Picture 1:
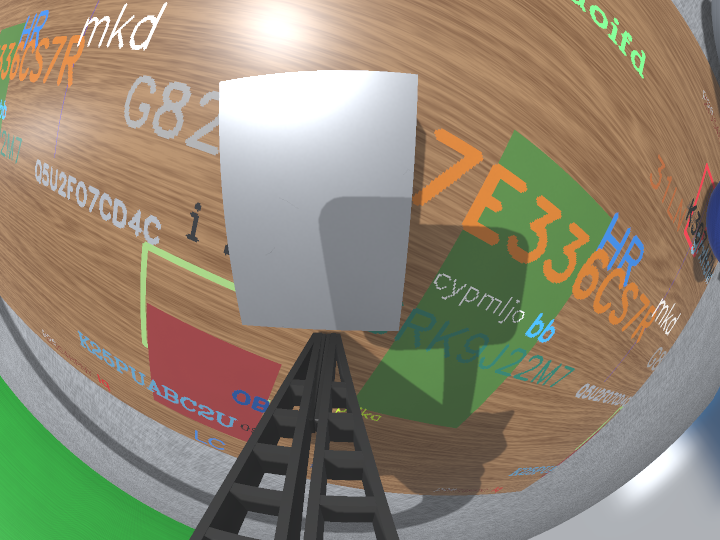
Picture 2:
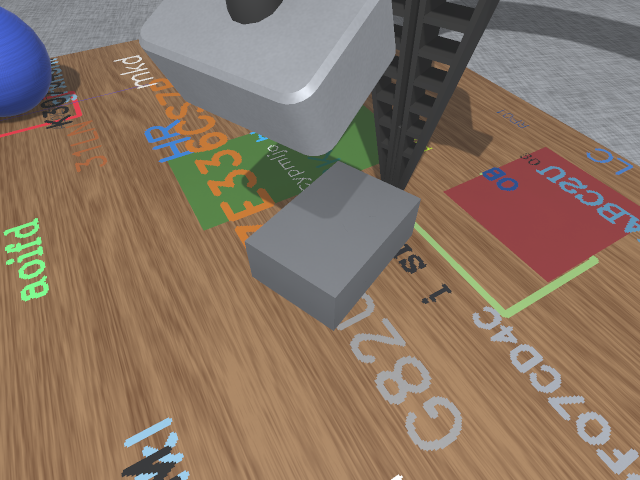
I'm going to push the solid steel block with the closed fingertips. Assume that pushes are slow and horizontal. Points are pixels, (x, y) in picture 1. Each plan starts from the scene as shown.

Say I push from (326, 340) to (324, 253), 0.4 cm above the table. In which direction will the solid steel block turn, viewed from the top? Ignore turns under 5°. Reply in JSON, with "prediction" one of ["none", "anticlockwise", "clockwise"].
{"prediction": "none"}

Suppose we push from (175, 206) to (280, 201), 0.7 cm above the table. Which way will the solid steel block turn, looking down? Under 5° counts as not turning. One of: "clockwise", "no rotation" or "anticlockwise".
no rotation

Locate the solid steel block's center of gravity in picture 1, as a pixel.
(319, 202)

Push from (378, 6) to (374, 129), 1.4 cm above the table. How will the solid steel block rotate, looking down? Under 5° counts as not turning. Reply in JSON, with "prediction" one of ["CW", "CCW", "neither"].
{"prediction": "CW"}

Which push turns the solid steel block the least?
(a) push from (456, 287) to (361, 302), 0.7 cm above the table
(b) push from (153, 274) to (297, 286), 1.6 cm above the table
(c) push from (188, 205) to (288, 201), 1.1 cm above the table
(c)

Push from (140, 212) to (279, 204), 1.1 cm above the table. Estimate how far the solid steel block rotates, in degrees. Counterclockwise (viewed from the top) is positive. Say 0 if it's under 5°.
0
